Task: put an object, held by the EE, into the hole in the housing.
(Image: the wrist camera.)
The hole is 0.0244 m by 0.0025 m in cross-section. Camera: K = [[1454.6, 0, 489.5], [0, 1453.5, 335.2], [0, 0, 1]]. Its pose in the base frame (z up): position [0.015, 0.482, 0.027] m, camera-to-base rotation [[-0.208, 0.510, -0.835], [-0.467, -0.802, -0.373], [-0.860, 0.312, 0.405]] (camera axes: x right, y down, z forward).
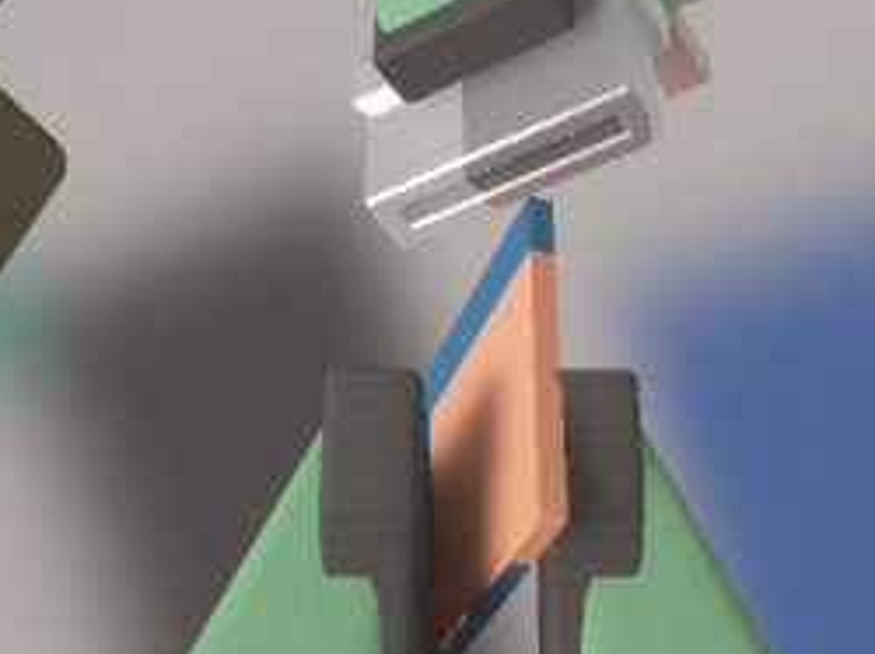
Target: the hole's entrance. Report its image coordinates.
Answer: (510, 173)

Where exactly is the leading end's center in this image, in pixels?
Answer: (484, 291)

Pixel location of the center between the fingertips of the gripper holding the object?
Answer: (482, 430)

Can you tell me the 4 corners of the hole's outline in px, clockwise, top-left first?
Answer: (398, 211), (617, 116), (628, 134), (411, 226)

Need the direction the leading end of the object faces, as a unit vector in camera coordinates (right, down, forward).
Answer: [0.00, -0.74, 0.68]

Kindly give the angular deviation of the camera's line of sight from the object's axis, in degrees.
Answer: 46

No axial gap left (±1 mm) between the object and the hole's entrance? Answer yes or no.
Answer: No

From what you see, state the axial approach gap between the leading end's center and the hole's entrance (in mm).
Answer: 19.8

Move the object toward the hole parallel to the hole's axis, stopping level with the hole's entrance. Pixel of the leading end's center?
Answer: (484, 144)

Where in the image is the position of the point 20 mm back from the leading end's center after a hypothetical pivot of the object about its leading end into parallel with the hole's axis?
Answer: (484, 476)

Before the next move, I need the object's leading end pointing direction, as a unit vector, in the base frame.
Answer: [-0.94, 0.34, 0.05]

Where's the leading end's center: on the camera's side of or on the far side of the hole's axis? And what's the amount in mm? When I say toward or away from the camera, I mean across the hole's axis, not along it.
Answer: 3.8 mm to the camera's side

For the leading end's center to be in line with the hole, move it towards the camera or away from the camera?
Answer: Away

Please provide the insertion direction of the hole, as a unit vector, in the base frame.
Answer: [-0.94, 0.34, 0.05]

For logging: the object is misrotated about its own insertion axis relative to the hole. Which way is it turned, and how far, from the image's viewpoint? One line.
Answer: counterclockwise 38 degrees

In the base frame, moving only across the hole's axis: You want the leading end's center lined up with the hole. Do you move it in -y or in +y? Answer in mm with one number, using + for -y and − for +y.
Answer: 4.2

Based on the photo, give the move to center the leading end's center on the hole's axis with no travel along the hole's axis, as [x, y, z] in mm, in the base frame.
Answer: [-1.5, -4.2, -0.3]

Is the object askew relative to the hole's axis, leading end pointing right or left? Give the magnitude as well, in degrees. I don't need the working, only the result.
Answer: 0 deg

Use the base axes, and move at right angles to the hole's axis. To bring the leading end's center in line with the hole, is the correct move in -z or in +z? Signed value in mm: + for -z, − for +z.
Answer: 0.3

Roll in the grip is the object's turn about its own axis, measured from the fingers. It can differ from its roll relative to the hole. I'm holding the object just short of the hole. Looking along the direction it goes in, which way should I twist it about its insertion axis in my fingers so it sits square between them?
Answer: Counterclockwise

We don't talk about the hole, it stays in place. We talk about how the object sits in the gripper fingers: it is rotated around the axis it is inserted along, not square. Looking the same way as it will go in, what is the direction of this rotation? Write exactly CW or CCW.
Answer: CW
